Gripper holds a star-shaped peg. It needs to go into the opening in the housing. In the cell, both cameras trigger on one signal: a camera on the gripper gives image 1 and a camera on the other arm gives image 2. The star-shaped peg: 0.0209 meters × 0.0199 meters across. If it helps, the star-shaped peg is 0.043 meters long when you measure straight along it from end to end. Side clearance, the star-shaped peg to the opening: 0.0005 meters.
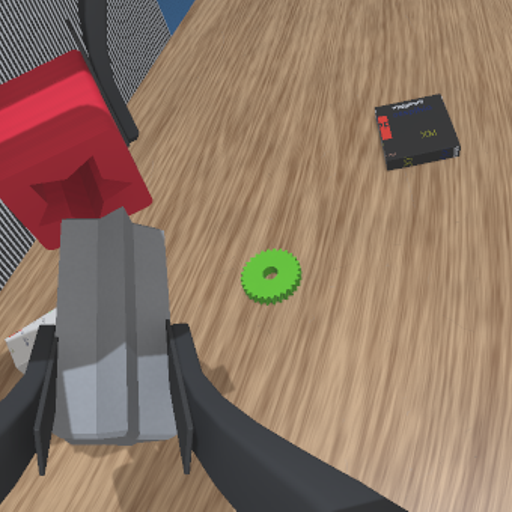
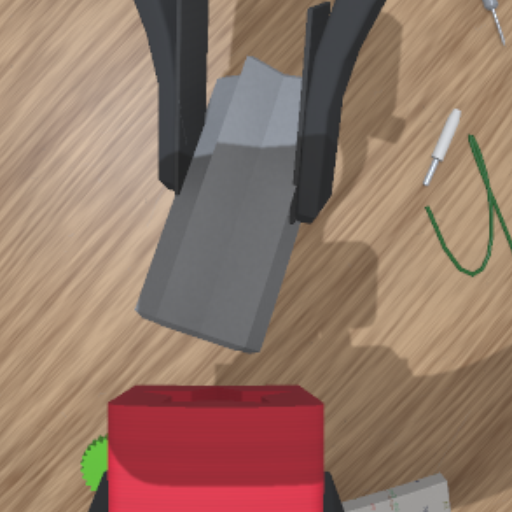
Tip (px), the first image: (110, 230)
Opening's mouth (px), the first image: (78, 196)
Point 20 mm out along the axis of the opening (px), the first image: (106, 274)
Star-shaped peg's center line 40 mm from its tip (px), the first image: (111, 425)
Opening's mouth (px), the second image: (216, 394)
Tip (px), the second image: (196, 336)
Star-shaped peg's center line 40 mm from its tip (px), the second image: (274, 101)
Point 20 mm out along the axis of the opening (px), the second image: (216, 258)
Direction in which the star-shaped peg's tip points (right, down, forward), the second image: [-0.31, 0.91, -0.26]
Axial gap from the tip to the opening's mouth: 8 mm
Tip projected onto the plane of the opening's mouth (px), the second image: (196, 391)
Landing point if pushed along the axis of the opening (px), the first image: (98, 200)

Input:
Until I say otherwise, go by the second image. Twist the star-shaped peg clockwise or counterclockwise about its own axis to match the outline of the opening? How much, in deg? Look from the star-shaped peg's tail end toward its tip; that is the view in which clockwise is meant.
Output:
Clockwise, 4°

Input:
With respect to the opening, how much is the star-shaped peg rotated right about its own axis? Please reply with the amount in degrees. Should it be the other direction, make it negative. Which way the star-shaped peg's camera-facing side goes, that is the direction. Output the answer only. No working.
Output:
4

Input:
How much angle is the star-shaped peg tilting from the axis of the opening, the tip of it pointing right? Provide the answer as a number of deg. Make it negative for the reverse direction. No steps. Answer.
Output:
-18

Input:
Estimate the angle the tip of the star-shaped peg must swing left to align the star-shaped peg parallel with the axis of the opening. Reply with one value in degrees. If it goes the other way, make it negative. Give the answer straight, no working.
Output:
-18

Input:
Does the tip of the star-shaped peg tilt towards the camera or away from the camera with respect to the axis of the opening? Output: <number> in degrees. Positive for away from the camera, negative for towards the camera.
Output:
0

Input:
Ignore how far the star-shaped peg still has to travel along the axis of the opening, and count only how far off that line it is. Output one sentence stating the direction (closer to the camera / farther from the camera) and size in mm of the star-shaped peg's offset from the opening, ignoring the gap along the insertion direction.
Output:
The star-shaped peg is 4 mm farther from the camera.

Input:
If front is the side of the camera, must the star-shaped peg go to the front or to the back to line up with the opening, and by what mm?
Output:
To the front, 4 mm.
